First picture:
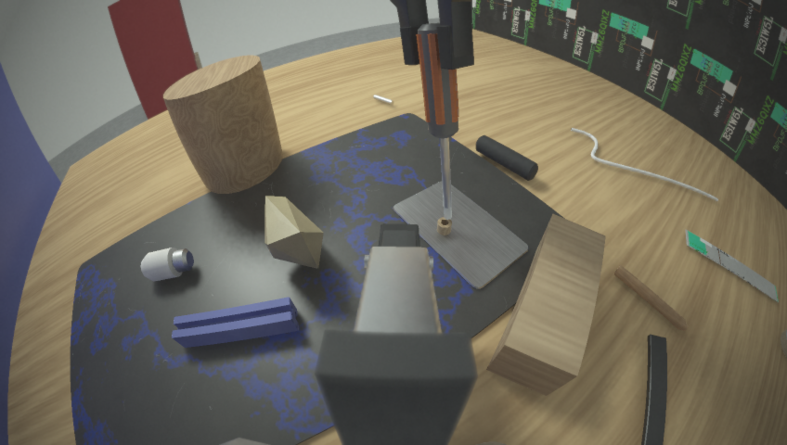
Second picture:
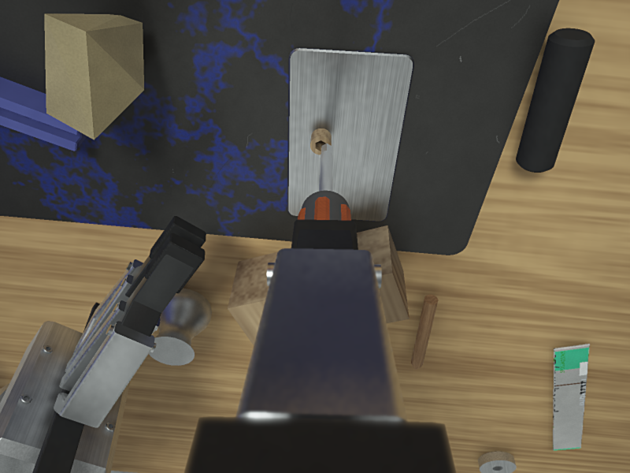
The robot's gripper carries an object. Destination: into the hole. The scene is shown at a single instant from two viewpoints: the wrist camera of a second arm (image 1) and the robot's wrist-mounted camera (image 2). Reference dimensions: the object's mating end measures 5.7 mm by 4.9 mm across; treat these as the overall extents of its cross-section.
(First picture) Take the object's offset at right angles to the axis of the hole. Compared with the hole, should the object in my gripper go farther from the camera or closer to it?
It should go closer to the camera.
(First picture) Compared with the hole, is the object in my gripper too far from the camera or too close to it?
It's too far from the camera.
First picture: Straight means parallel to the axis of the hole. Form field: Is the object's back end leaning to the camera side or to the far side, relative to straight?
The back end leans 8° to the far side.
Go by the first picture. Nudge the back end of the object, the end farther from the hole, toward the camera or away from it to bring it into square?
Toward the camera
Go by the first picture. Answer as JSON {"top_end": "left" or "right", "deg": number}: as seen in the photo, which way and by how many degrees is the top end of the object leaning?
{"top_end": "left", "deg": 7}
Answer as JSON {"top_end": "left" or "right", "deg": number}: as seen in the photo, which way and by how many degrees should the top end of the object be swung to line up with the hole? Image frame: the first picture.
{"top_end": "right", "deg": 7}
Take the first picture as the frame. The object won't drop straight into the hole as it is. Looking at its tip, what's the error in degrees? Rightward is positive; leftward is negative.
+7°
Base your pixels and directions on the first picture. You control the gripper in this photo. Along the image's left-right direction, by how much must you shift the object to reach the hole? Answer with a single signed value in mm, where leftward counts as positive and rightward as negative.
+1.8 mm
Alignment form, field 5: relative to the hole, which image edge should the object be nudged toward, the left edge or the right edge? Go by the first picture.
Left edge
